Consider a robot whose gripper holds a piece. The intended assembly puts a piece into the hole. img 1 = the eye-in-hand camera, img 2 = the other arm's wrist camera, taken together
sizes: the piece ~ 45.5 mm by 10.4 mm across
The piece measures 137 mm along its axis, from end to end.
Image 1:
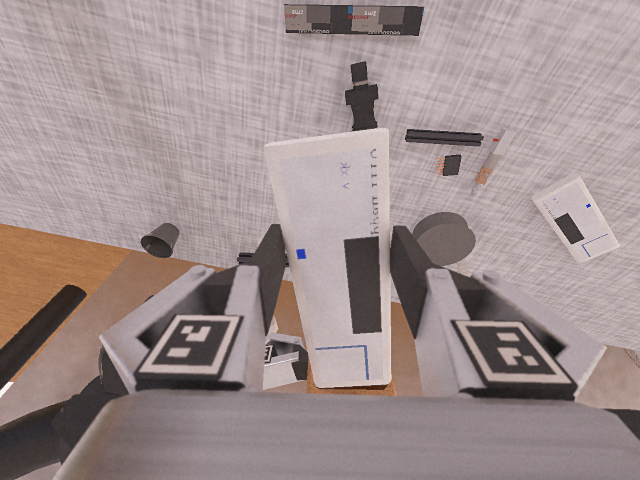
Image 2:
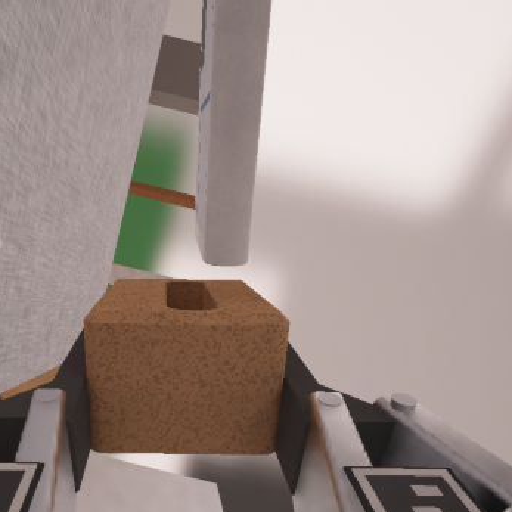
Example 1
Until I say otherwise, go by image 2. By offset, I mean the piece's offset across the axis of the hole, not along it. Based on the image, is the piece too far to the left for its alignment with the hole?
No

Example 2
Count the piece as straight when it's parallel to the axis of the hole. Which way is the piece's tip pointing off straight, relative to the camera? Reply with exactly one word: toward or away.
away

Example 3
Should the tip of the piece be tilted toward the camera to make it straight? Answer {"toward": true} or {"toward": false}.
{"toward": true}

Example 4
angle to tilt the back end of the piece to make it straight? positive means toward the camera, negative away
-7°
